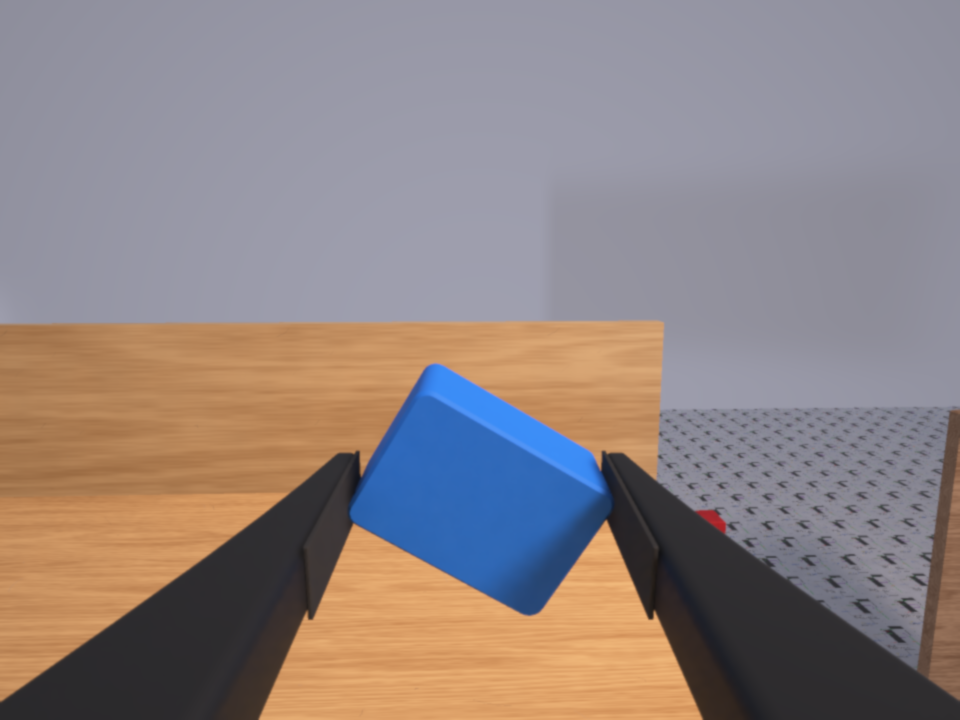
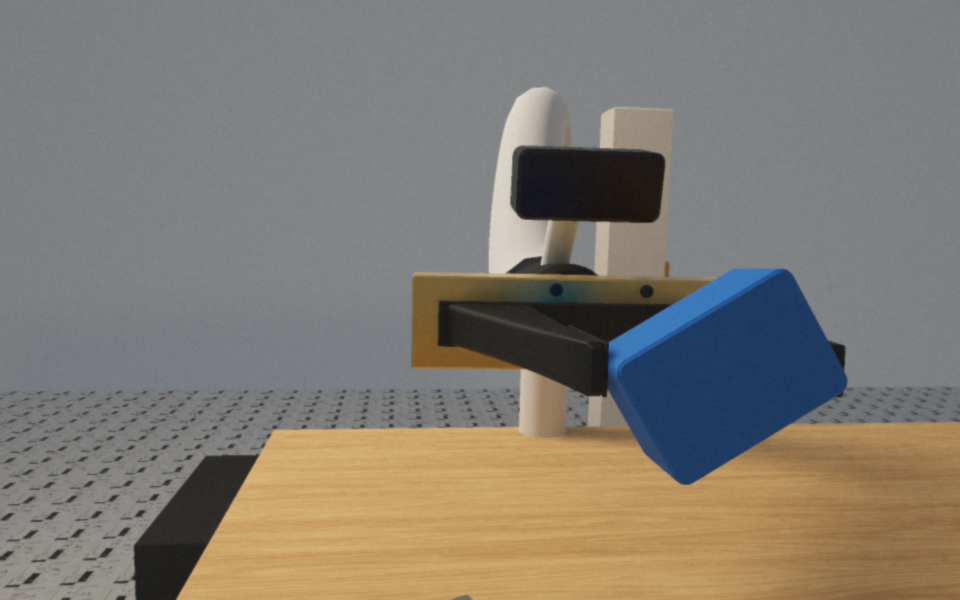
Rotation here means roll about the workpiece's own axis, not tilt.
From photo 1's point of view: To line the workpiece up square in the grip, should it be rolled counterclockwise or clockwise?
Counterclockwise
